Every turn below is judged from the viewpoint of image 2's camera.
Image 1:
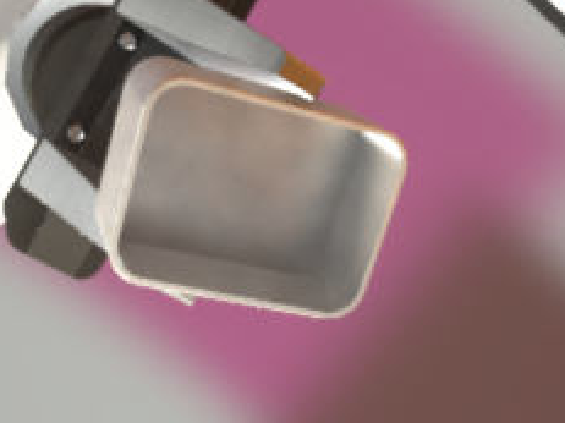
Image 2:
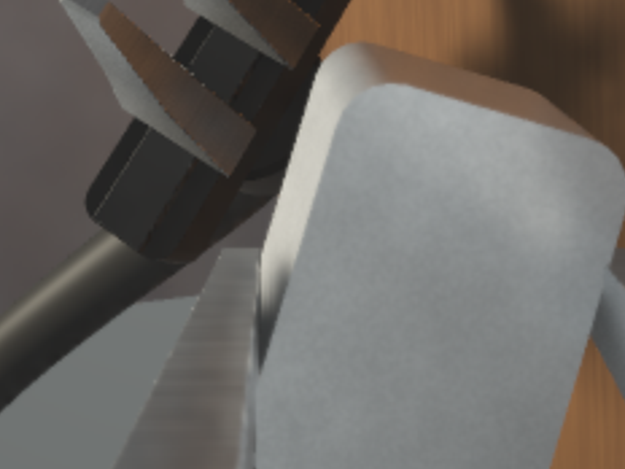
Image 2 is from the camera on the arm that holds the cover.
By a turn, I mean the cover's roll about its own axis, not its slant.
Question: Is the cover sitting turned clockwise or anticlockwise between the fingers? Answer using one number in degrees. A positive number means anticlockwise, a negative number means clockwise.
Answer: -17
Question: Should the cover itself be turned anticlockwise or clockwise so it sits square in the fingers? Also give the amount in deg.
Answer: 17 deg anticlockwise
